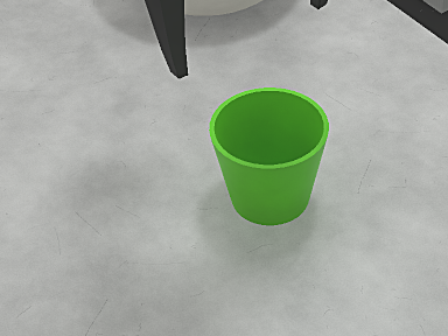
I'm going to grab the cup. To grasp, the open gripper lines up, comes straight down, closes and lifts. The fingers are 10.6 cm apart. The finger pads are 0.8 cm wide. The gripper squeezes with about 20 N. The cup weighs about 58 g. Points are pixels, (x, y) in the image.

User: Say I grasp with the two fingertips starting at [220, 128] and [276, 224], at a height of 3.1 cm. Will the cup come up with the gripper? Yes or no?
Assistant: Yes
